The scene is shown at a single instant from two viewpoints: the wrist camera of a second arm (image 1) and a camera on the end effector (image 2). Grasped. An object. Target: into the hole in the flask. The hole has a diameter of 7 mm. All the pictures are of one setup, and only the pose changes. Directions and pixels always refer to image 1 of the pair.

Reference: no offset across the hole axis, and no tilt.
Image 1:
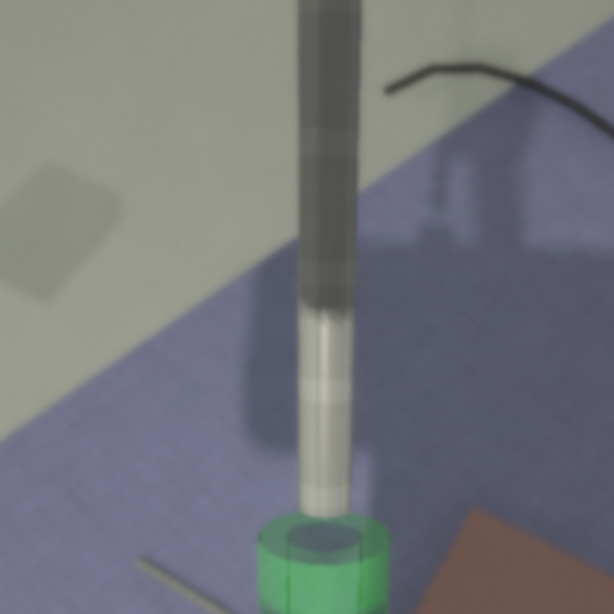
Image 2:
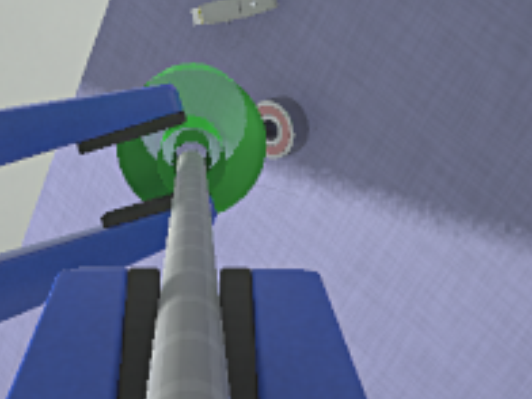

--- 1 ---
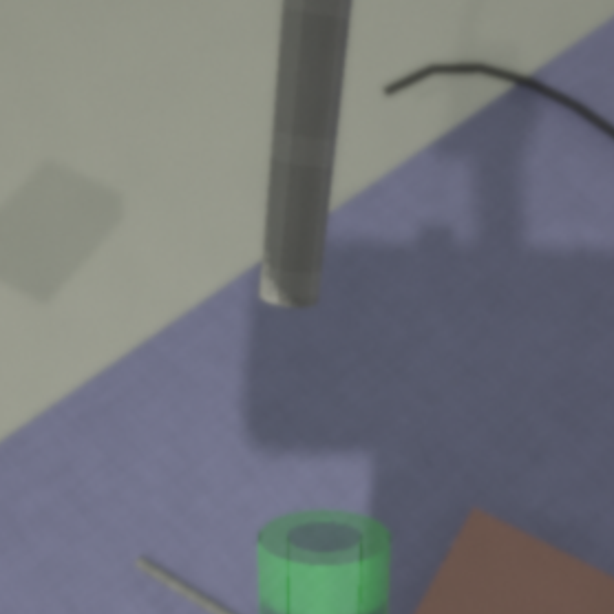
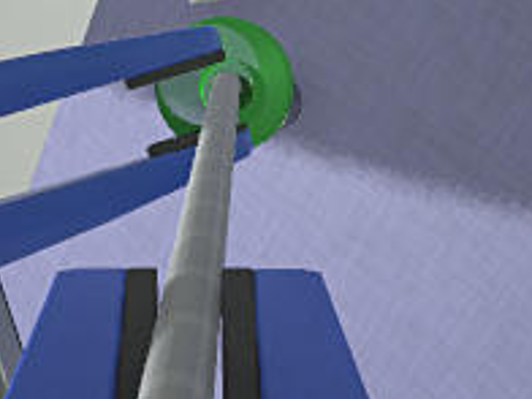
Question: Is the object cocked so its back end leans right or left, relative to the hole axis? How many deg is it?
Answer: right, 6°

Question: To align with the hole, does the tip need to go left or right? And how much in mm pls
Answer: right, 3.1 mm

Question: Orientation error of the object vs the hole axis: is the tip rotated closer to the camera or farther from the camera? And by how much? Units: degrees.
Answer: farther, 7°

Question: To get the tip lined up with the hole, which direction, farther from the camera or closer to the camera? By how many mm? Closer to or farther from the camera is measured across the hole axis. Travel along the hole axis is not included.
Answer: farther, 2.1 mm

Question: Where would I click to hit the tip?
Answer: (289, 297)

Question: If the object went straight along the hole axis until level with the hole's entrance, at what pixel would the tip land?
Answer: (290, 545)

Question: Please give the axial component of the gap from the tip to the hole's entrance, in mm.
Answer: 21.9 mm

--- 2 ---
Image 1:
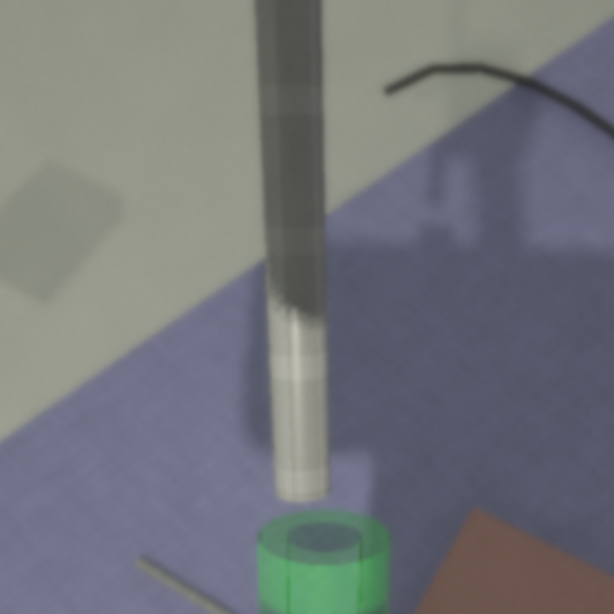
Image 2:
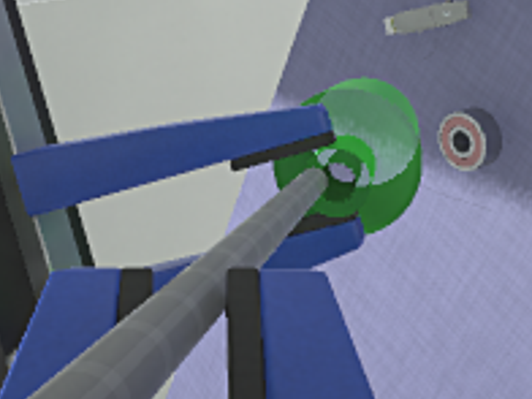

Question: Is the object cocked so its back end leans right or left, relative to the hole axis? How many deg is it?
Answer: left, 2°

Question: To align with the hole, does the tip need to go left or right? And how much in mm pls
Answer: right, 1.9 mm

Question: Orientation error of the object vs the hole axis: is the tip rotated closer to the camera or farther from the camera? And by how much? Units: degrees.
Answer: 0°

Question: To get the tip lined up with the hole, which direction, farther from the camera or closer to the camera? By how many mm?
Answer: farther, 3.0 mm

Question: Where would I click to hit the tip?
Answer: (303, 491)

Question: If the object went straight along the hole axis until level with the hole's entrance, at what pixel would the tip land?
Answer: (303, 549)

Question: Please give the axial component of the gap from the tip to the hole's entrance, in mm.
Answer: 5.6 mm

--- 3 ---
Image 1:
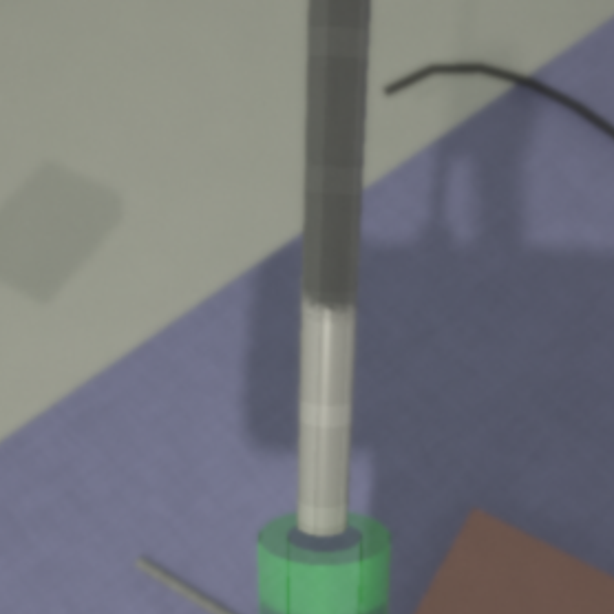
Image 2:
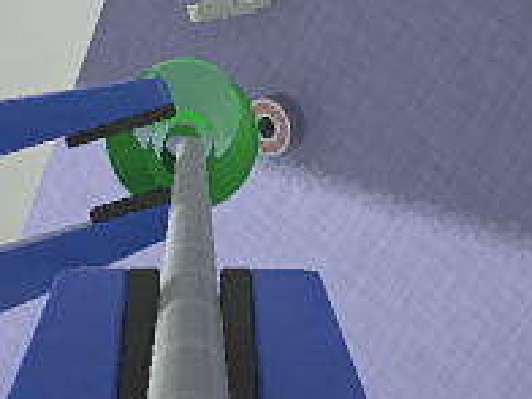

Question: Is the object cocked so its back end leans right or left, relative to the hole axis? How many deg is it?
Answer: right, 1°

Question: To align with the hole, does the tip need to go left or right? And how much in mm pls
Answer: right, 0.2 mm

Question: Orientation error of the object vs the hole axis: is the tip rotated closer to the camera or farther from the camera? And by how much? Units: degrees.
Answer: 0°

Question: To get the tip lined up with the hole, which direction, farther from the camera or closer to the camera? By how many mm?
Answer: closer, 1.9 mm

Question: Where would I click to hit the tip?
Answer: (322, 524)

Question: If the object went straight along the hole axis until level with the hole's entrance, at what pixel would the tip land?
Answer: (322, 526)

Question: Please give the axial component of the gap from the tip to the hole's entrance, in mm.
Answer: 0.2 mm

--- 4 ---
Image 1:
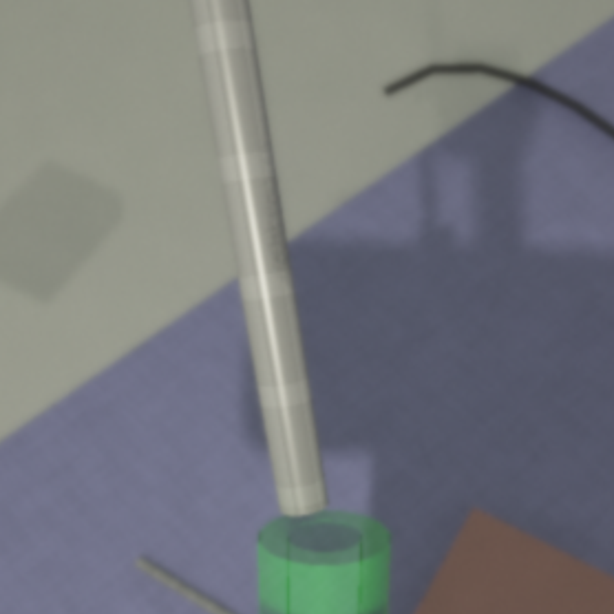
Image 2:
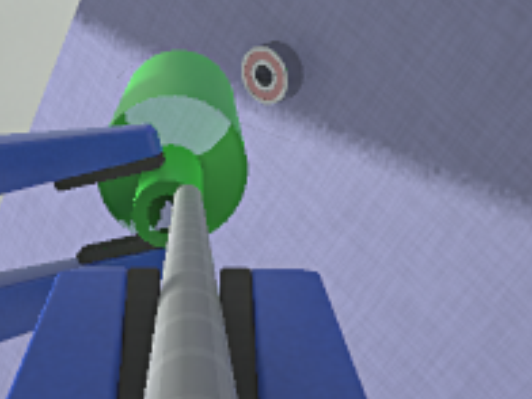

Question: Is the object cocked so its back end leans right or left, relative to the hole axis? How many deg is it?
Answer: left, 9°

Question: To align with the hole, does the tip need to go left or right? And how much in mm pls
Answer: right, 1.9 mm

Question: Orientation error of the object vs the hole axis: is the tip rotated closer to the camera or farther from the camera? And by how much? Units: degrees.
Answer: closer, 3°

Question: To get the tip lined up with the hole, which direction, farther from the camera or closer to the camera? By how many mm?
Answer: closer, 4.3 mm

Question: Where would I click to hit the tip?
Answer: (304, 506)

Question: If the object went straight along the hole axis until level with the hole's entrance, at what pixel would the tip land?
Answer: (304, 516)

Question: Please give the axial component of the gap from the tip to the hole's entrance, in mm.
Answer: 1.1 mm
